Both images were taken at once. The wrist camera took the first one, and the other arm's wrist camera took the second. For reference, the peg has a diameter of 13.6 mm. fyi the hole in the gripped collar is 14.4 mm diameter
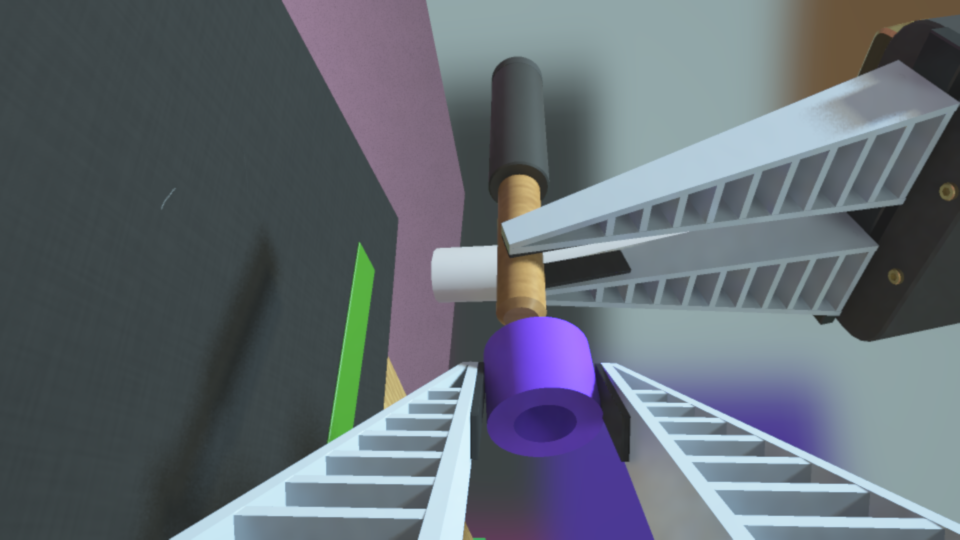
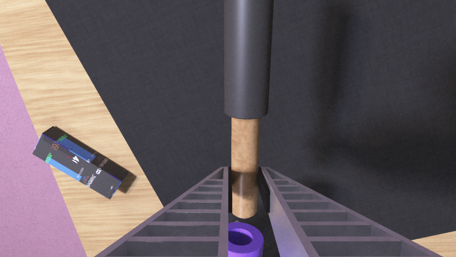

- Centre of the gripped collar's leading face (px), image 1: [535, 353]
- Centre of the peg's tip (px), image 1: [521, 319]
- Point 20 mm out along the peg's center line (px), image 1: [522, 381]
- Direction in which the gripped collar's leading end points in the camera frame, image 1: [-0.03, -0.66, 0.75]
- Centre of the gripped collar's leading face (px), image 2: [239, 236]
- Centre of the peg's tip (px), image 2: [243, 212]
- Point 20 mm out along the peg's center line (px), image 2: [243, 242]
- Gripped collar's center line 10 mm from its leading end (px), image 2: [238, 251]
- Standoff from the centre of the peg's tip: 13 mm
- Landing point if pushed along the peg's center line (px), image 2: [240, 216]
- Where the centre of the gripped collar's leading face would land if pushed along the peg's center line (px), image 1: [534, 313]

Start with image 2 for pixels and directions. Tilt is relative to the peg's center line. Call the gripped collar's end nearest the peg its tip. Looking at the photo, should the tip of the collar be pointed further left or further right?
It should be pointed further left.

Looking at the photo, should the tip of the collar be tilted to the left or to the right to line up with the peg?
To the left.

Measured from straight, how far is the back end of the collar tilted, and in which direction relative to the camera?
4.1°, toward the camera

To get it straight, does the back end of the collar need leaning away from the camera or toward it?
Away from the camera

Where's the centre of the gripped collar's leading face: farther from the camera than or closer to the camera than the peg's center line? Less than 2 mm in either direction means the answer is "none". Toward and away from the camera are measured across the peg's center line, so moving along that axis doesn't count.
Closer

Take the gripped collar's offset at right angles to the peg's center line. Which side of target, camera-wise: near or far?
Near.

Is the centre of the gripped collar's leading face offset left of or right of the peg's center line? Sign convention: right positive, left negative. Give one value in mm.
-2

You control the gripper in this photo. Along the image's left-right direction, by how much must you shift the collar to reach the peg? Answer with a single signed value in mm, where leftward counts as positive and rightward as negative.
-2 mm

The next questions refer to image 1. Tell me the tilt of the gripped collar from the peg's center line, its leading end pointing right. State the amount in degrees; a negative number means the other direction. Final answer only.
-4.0

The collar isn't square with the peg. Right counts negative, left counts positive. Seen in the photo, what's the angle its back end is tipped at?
-4.0°
